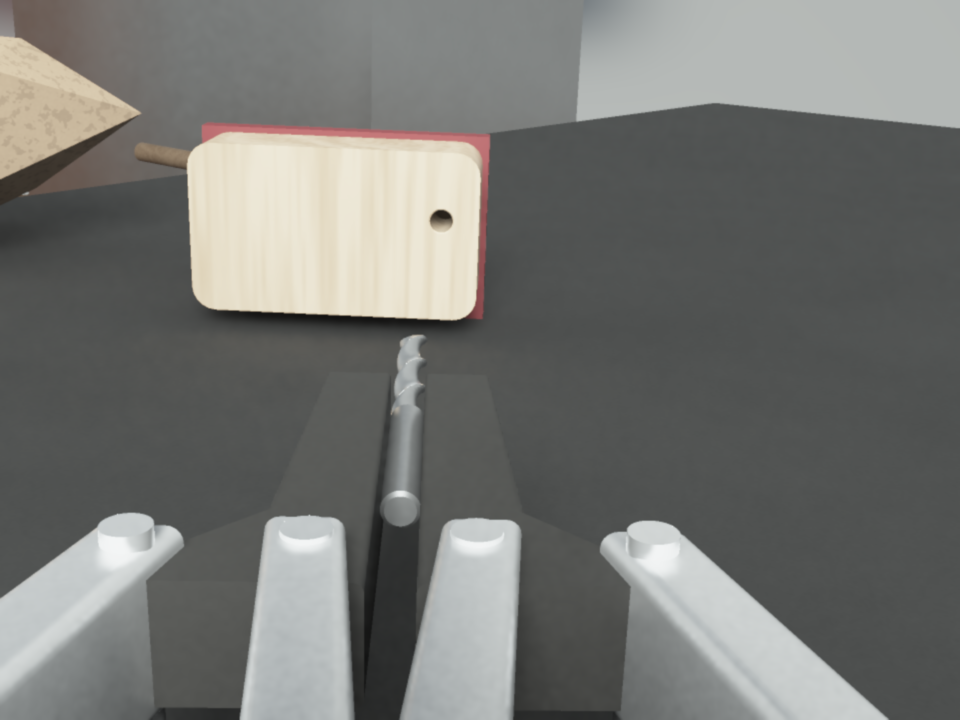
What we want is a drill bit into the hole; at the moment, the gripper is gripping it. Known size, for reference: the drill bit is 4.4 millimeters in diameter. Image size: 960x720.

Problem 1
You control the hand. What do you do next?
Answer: Swing the drill bit's rear end 4° left, pivoting on its leading end. Shift the drill bit 1 mm left and 3 mm up in the image. Then slide it straight in.
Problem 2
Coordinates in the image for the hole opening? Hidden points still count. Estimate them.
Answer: (441, 221)
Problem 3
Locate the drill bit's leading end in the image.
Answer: (413, 341)
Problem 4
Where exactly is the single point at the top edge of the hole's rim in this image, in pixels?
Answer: (441, 209)
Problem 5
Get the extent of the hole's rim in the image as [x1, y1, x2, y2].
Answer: [429, 210, 452, 232]
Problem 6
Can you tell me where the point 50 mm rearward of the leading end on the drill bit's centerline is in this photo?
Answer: (403, 475)
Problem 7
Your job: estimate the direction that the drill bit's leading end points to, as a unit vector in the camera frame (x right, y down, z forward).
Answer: [-0.03, -0.32, 0.95]
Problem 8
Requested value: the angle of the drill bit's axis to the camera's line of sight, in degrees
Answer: 18°
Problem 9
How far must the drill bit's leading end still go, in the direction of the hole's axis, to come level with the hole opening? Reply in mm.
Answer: Unclear when looking along the axis: probably 71 to 98 mm. A look from the side would help.
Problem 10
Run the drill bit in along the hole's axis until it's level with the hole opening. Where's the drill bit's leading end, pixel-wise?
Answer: (444, 235)
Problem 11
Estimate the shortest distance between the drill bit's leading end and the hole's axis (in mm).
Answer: 3 mm
